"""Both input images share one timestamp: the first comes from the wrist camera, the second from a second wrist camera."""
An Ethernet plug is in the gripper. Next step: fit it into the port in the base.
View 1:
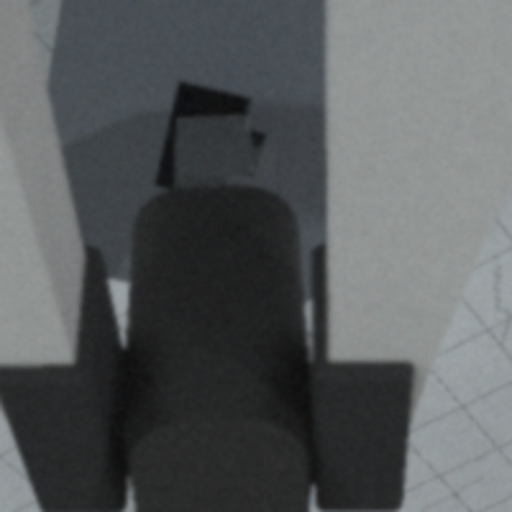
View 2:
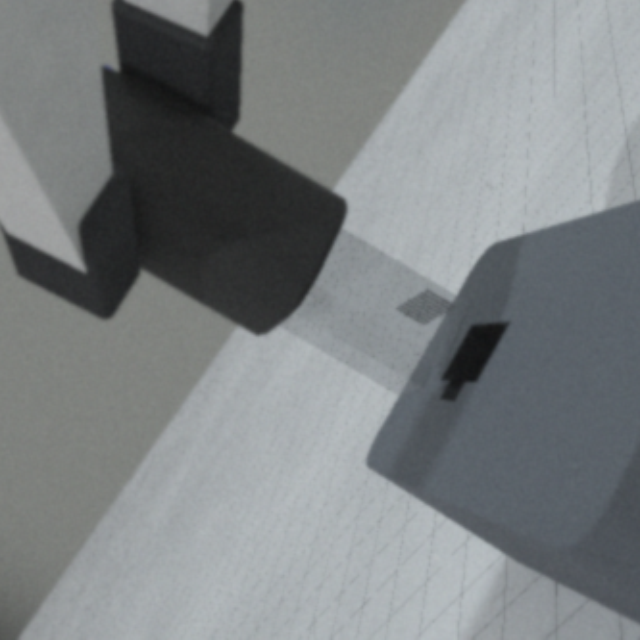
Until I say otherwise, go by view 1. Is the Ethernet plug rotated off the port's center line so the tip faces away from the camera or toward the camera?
away
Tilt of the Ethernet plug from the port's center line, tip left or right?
left
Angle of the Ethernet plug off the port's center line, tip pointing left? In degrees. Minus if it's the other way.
+3
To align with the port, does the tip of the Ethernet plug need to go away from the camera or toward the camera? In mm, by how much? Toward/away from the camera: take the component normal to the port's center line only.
toward, 0.3 mm
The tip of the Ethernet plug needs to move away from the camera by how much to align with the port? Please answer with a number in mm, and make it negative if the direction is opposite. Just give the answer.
-0.3
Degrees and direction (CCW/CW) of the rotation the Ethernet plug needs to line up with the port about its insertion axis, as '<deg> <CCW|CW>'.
16 CW
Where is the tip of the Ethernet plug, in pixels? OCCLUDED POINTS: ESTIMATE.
(217, 171)
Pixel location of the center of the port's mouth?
(201, 143)
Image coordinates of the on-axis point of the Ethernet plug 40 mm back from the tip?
(220, 463)
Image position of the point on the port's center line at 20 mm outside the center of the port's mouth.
(188, 273)
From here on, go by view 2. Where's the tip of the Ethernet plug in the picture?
(432, 346)
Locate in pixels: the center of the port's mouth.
(473, 352)
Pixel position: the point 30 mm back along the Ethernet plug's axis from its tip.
(175, 195)
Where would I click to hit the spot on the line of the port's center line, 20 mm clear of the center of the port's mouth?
(305, 245)
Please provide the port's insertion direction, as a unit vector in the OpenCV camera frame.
[0.85, 0.53, -0.02]
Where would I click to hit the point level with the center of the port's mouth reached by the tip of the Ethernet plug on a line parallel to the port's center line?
(465, 366)
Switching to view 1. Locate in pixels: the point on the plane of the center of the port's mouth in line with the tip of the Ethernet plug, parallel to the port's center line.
(219, 148)
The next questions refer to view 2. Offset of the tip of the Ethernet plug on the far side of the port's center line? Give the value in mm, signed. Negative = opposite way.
-0.2
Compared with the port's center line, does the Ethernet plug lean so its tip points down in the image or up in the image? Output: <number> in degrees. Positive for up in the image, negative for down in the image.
+2
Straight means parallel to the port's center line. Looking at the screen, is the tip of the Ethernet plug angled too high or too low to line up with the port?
Too high
